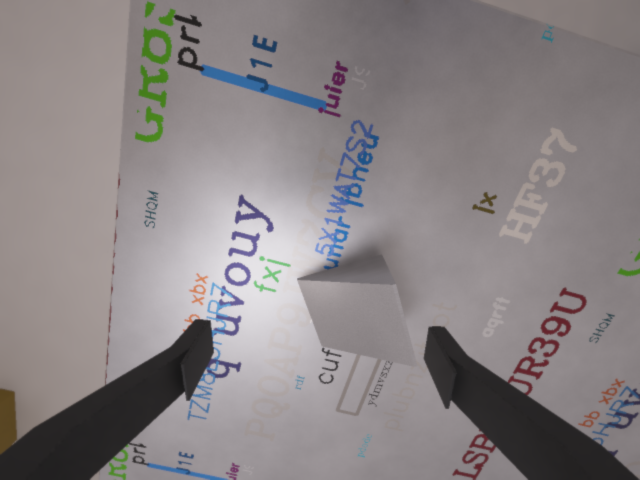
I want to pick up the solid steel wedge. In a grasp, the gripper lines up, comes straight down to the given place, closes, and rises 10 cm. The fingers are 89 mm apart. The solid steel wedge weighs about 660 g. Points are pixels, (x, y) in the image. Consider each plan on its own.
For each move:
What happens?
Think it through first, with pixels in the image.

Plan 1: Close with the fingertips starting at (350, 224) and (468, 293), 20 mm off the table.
Way in: clear.
Between the pads: nothing. They close 3 mm to the side of it.
Answer: The fingers miss it, and close on air.

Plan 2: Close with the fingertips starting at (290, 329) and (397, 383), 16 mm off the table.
Way in: clear.
The fingers overlap it by 2 mm from their tips.
They meet a corner or a slope.
That's too steep for friction to hold.
Answer: It slips out of the fingers as they lift.
